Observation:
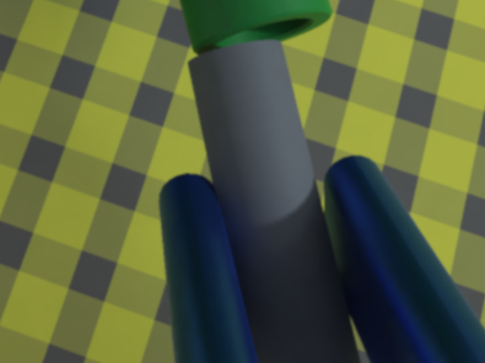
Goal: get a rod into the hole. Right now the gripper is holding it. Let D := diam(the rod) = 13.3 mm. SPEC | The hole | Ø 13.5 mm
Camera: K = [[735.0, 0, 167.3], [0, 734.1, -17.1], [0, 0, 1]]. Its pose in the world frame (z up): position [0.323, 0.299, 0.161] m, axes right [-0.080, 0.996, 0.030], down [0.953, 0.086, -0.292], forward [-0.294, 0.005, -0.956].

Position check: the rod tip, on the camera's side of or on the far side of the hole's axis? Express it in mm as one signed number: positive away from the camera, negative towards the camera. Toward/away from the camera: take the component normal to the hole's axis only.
-0.9
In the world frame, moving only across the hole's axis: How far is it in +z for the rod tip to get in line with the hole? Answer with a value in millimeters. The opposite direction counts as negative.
0.0
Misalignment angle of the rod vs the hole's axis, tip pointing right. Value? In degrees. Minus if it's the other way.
3
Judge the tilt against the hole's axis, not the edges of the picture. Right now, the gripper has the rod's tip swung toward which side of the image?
Right
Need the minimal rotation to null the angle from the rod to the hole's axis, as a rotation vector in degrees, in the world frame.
[0, 0, 3]
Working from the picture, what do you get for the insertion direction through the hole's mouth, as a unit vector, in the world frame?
[-0.95, -0.32, 0.00]
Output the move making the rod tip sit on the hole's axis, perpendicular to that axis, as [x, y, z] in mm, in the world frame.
[-1.5, 4.3, 0.0]
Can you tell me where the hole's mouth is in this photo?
(263, 35)
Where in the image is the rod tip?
(234, 53)
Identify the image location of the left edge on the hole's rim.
(216, 48)
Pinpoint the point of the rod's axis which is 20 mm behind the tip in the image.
(268, 202)
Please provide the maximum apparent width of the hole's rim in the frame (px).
97
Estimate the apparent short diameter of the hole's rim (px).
17
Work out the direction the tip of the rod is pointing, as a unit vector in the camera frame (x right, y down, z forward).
[-0.19, -0.94, 0.28]
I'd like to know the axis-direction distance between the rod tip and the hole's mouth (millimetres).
1.5
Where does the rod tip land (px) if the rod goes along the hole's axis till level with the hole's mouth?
(231, 43)
